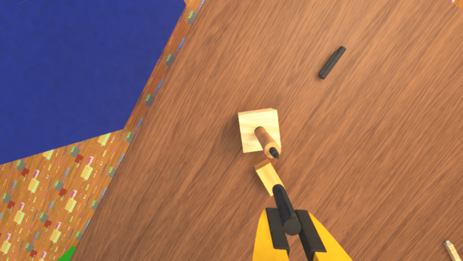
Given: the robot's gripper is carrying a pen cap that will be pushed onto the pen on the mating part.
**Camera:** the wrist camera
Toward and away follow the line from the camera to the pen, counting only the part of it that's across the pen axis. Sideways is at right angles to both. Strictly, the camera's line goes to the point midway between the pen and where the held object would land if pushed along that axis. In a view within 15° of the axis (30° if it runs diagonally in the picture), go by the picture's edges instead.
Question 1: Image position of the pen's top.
(277, 158)

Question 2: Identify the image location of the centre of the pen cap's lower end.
(278, 189)

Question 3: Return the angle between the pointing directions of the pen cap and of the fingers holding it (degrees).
11°

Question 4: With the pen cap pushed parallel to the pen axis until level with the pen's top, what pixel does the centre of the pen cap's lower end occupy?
(278, 189)

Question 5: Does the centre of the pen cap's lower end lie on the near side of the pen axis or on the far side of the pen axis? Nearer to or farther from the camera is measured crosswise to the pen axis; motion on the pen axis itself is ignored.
far side

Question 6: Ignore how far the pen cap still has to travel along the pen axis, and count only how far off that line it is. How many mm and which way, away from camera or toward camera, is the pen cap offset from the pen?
22 mm away from the camera.

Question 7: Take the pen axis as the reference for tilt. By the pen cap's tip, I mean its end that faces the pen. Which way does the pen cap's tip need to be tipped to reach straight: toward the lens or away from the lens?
Toward the lens, by 3°.

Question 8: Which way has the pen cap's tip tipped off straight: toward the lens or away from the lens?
Away from the lens, by 3°.
